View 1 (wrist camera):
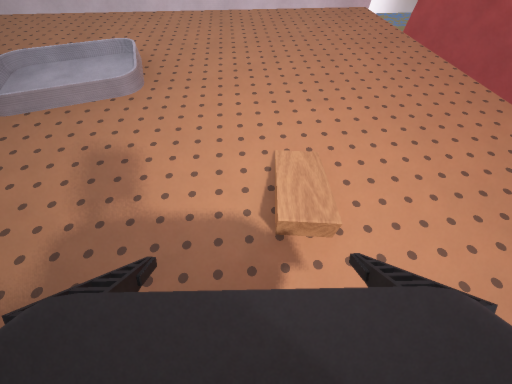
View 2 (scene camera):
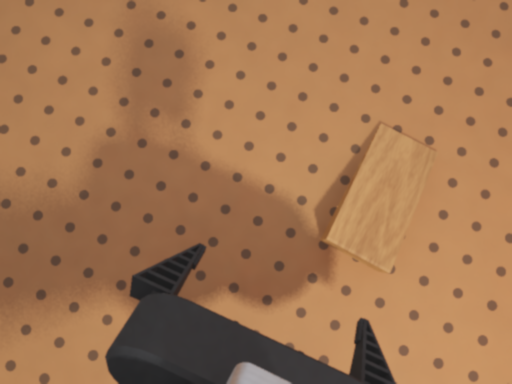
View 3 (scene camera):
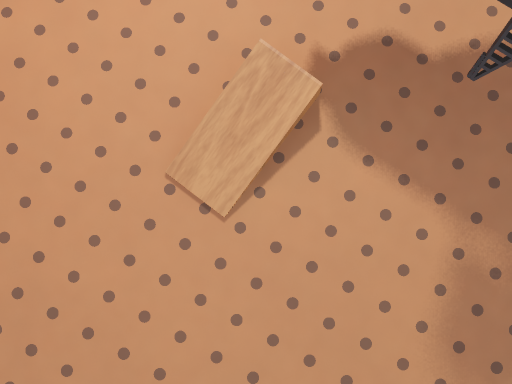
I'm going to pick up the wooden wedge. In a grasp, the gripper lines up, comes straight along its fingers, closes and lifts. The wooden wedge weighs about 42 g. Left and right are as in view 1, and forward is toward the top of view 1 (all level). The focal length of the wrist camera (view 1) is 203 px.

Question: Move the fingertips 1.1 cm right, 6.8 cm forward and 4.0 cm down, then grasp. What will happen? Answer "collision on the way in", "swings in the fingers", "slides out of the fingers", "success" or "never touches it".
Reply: collision on the way in

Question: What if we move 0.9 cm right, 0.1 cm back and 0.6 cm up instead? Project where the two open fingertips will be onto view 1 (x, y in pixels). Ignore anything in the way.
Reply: [169, 260] and [371, 256]

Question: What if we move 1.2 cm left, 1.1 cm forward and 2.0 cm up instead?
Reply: [121, 223] and [332, 220]

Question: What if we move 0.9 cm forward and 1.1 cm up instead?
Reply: [153, 235] and [352, 232]

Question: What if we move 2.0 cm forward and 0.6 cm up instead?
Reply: [163, 221] and [343, 218]
